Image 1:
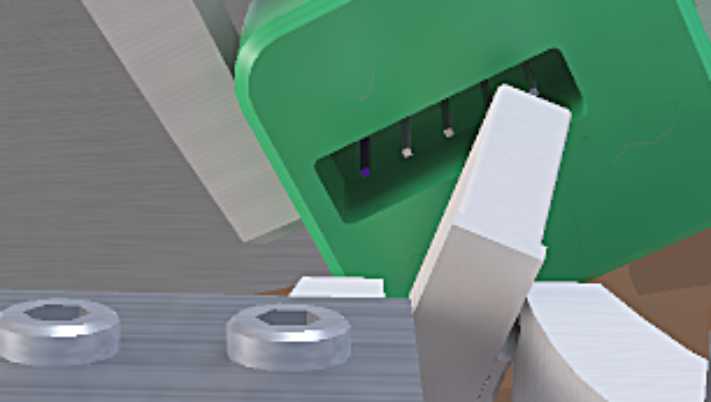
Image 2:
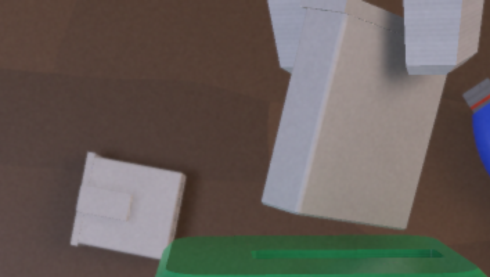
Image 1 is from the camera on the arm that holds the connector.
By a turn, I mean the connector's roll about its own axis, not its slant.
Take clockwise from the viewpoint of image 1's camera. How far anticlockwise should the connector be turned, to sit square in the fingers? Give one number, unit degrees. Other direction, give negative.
17

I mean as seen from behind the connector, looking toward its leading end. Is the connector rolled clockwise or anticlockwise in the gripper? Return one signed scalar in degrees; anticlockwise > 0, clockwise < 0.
-17

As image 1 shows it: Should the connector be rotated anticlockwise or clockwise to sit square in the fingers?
anticlockwise
